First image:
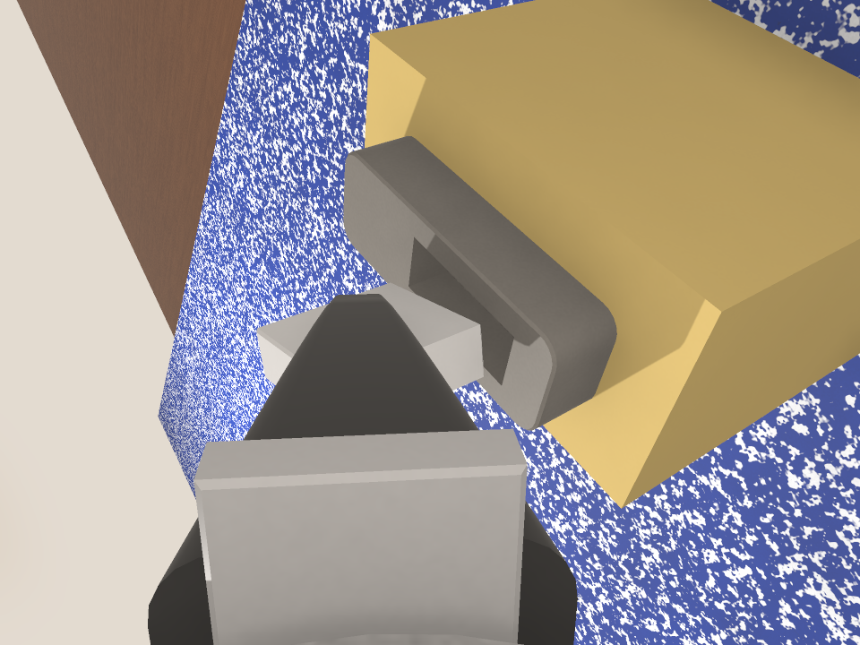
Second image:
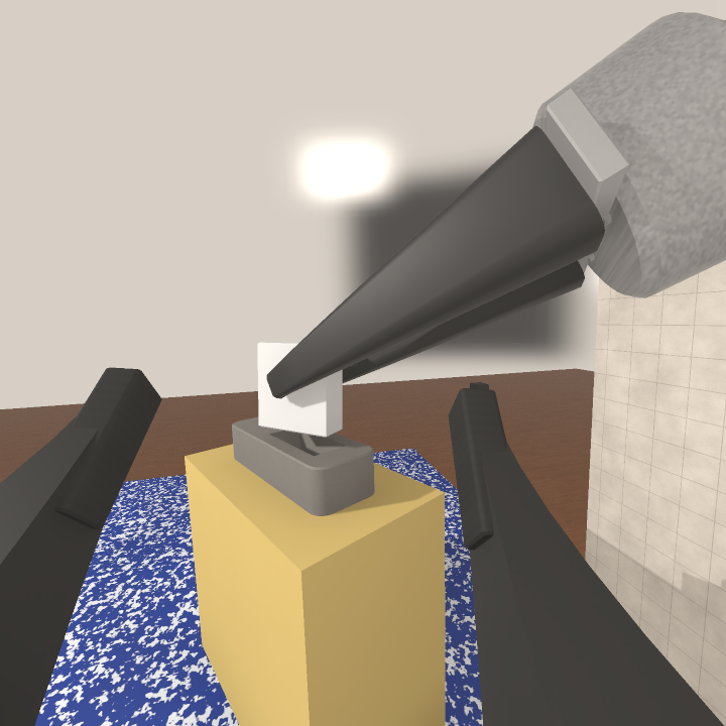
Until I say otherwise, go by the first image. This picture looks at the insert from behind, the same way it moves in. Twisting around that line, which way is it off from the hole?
Counterclockwise.

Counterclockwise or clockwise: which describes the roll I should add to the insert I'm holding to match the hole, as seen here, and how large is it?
Clockwise, 22.6°.

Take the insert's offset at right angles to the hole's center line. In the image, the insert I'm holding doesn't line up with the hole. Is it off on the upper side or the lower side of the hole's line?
lower

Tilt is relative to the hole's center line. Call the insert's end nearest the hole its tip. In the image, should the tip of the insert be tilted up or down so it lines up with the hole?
up

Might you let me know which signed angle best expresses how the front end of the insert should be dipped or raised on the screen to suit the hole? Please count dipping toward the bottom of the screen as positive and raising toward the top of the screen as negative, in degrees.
-1.7°

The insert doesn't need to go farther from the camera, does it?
No, it doesn't.

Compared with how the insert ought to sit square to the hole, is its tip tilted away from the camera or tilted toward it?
Away from the camera

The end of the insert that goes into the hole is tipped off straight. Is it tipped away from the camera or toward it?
away

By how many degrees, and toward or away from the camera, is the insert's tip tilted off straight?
2.3 degrees, away from the camera.
